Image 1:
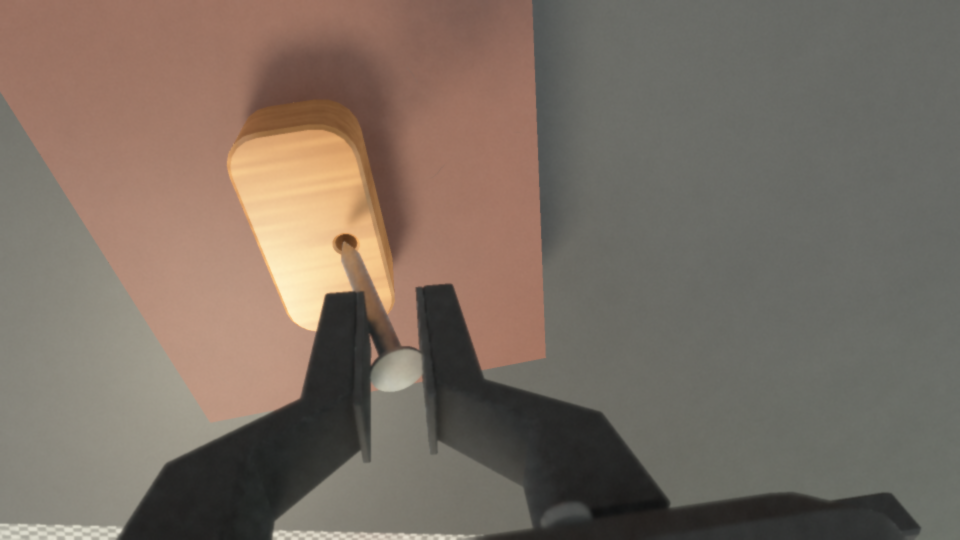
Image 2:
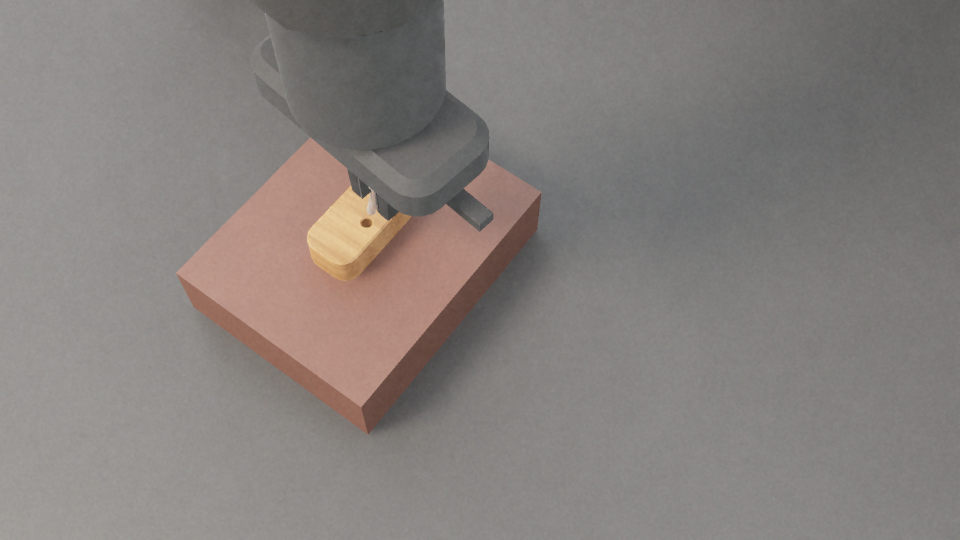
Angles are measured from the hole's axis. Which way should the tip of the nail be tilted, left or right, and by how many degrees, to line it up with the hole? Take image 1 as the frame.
Right, 14 degrees
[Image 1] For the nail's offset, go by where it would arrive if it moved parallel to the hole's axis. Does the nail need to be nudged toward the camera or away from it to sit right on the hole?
Away from it
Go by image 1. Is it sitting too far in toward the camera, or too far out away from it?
Too far in toward the camera
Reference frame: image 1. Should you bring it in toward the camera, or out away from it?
Out away from it
